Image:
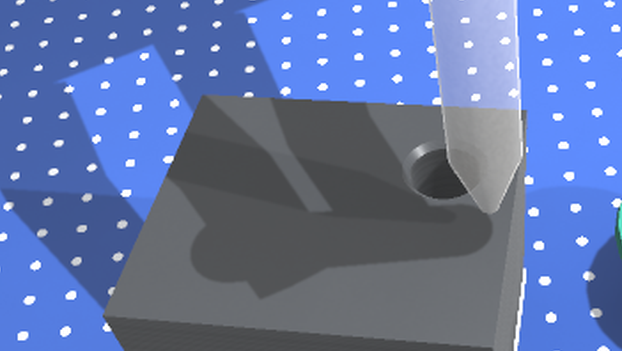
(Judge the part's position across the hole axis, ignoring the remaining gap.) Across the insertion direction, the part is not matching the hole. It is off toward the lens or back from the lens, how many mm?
Toward the lens, 14.1 mm.

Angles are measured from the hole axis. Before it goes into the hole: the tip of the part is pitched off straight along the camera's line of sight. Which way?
Toward the lens

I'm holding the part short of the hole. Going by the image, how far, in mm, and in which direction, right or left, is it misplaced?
7.0 mm, right

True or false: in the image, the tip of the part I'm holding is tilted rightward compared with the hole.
True

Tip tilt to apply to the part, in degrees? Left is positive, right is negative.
+2.3°
